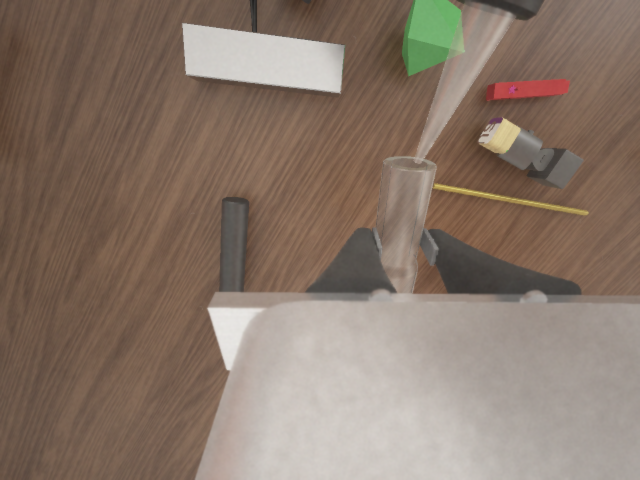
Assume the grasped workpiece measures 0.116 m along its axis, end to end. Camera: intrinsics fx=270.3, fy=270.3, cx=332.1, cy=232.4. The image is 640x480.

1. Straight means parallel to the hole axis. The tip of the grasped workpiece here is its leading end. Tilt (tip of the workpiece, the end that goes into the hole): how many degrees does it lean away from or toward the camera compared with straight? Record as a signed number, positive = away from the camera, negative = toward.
7°
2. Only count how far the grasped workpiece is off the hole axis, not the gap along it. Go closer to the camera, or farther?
Farther.
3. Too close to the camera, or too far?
Too close.
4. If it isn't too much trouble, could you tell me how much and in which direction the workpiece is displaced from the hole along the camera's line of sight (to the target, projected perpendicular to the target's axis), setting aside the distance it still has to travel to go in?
10.1 mm toward the camera
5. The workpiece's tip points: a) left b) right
a
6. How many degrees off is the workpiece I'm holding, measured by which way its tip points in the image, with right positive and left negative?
-15°
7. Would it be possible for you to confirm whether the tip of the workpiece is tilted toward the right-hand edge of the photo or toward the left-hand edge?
It is tilted toward the left-hand edge.
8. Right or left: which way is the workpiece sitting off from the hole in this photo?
right
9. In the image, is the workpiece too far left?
No
